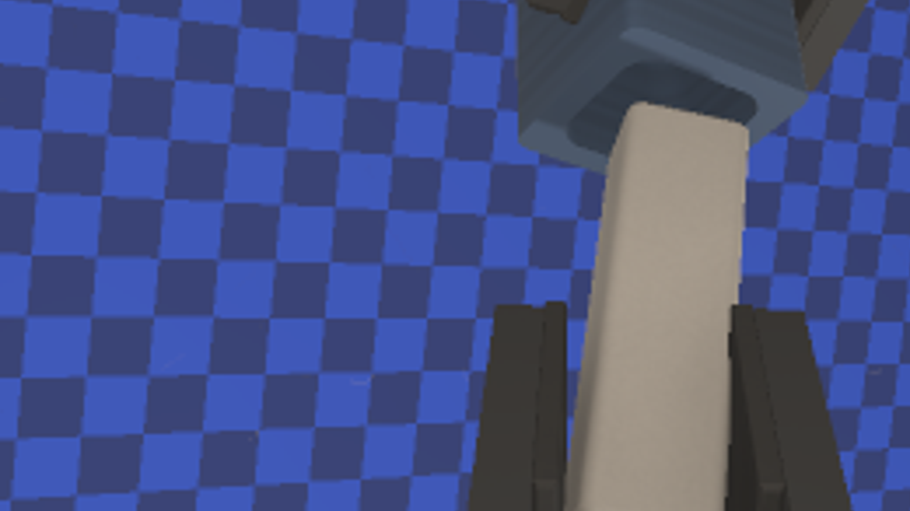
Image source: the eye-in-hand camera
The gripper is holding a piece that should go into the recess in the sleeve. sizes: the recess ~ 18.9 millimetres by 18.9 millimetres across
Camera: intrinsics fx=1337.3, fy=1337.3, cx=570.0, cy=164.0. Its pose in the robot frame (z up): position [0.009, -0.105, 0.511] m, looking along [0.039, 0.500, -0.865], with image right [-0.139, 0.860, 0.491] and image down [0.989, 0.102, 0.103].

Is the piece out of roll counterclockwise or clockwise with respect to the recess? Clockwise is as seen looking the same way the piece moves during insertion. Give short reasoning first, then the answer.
Across its tip, its midline runs from (626, 130) to (728, 152)
Matched to the recess, that would run from (634, 120) to (719, 162)
So it's rolled about 22° counterclockwise
Final answer: Counterclockwise
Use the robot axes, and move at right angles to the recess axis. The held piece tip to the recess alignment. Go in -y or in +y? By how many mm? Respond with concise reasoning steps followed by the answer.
Move right ≈ -1.8 mm, along [-0.23, 0.81, 0.54]
Move away from the camera ≈ 0.0 mm, along [0.57, 0.56, -0.60]
y: -1.8 × 0.81 + 0.0 × 0.56 = -1.5 mm
Final answer: -y, 1.5 mm
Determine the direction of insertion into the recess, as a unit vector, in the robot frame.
[-0.79, 0.17, -0.59]
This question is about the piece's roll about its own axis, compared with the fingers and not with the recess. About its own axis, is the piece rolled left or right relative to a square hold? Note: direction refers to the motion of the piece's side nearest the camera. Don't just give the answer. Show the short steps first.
Across its tip, its midline runs from (626, 130) to (728, 152)
Square in the fingers, that would run from (625, 136) to (730, 146)
So it's rolled about 11° right
Final answer: Right
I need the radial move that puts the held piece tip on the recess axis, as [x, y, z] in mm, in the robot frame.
[0.4, -1.5, -1.0]
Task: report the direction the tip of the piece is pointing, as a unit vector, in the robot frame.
[-0.81, 0.30, -0.50]
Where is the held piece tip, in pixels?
(677, 141)
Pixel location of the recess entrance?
(660, 120)
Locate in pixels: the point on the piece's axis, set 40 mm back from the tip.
(645, 460)
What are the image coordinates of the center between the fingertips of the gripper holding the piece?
(645, 393)
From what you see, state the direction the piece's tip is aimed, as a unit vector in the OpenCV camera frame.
[0.13, -0.82, 0.56]
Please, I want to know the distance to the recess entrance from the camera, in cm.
16.1 cm
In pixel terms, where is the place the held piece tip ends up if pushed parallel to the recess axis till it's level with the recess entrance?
(675, 119)
